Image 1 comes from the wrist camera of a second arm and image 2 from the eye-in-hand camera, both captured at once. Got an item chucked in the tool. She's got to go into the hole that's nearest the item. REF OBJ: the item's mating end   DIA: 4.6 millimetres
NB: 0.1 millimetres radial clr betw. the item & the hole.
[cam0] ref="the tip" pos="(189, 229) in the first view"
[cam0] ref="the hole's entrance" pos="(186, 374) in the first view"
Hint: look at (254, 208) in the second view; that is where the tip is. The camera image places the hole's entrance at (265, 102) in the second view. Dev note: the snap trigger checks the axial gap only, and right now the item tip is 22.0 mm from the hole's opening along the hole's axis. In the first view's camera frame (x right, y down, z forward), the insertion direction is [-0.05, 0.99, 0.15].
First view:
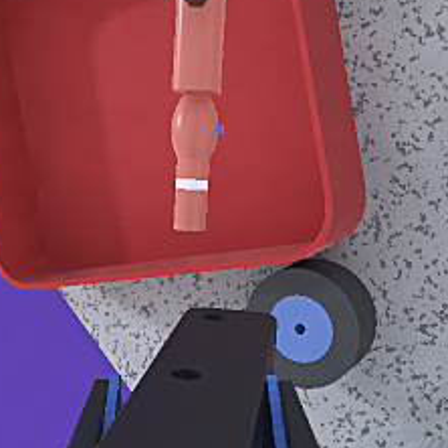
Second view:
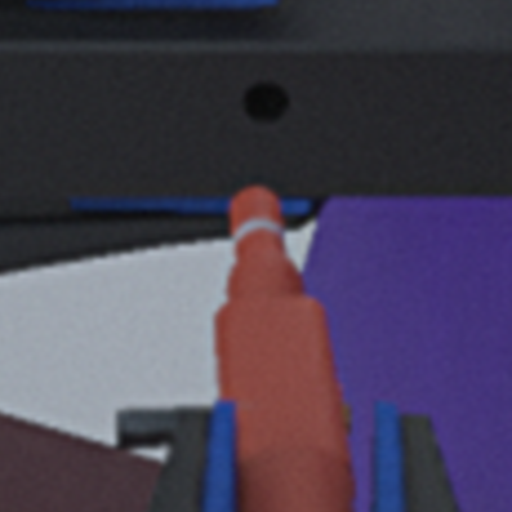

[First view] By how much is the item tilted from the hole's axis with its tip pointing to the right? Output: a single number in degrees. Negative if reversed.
0
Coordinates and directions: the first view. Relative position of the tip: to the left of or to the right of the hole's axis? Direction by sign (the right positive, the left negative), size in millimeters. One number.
-0.6
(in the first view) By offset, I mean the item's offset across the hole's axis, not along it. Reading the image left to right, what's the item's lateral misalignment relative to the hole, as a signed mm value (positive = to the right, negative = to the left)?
-0.6 mm
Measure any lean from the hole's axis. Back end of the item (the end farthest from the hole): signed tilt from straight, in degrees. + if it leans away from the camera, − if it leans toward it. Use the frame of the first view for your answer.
4°
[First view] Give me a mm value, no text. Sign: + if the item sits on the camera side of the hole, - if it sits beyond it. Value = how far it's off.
0.9
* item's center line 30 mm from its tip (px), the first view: (200, 18)
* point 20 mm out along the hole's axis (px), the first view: (193, 242)
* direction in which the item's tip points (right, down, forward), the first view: [-0.05, 1.00, 0.08]
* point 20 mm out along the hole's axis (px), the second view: (265, 201)
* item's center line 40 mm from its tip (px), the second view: (290, 487)
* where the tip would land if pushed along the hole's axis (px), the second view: (255, 98)
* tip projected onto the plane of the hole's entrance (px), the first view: (182, 376)
